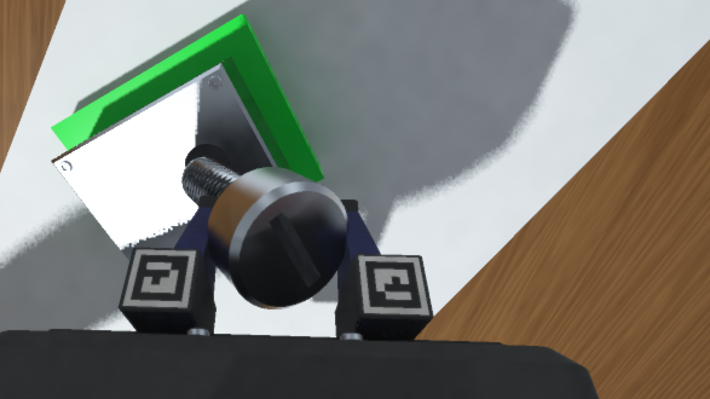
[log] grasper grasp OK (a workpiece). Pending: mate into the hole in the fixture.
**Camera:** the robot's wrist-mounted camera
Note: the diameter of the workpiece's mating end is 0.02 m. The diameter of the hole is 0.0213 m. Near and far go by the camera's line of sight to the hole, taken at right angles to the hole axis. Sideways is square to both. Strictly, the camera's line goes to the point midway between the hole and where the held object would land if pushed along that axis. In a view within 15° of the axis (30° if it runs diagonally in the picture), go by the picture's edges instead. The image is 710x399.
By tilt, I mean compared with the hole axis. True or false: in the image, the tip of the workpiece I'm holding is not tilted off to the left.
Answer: False
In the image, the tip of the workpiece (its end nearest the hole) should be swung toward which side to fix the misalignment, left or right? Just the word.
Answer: right
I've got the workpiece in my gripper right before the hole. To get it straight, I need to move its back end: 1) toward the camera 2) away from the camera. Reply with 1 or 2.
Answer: 2
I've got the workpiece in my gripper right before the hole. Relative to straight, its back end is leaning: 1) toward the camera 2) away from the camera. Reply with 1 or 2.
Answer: 1
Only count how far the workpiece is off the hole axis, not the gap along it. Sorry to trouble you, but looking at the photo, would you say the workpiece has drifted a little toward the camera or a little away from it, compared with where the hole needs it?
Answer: away
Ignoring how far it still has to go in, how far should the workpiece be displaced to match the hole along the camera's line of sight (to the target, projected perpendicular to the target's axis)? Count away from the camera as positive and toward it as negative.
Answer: -1.2 mm
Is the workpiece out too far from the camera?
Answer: Yes
